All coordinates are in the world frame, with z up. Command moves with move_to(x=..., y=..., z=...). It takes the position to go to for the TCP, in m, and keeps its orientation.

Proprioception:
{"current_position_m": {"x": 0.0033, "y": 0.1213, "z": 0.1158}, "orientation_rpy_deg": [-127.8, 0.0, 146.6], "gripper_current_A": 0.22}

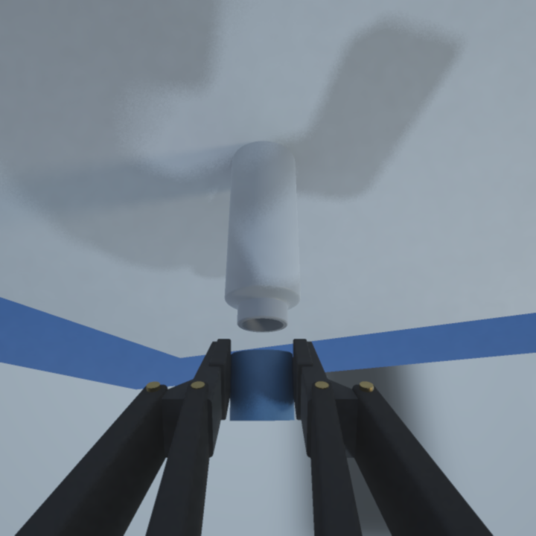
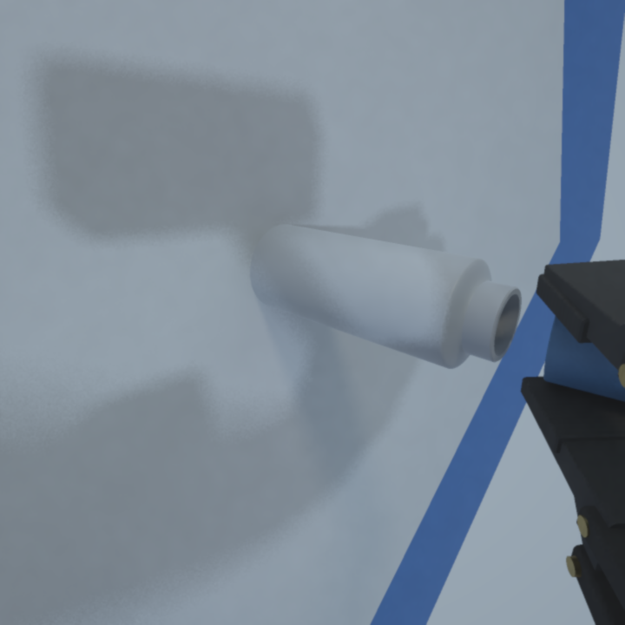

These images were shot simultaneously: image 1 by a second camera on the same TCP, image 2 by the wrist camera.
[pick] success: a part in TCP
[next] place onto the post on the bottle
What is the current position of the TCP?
{"x": 0.0033, "y": 0.1213, "z": 0.1158}
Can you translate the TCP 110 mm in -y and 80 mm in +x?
move_to(x=0.0833, y=0.0113, z=0.1158)
